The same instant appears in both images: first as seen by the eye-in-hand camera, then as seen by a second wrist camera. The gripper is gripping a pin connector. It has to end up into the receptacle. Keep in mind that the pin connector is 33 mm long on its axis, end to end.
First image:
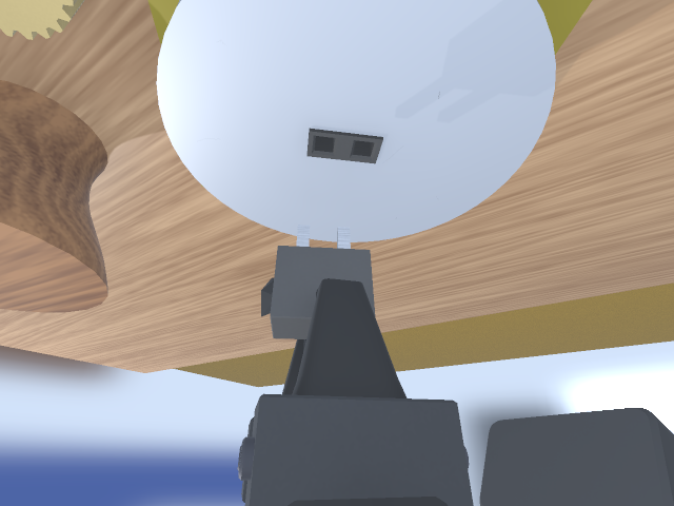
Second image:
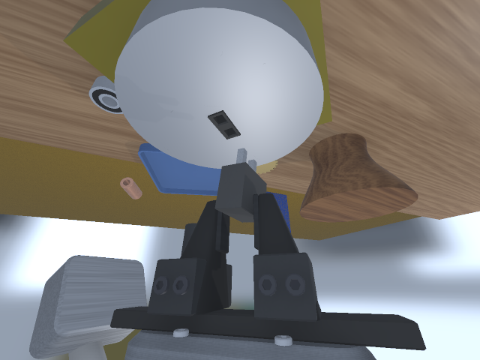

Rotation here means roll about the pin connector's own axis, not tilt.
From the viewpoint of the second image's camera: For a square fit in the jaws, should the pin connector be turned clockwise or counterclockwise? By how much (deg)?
9° clockwise
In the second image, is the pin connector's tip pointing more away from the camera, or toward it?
Away
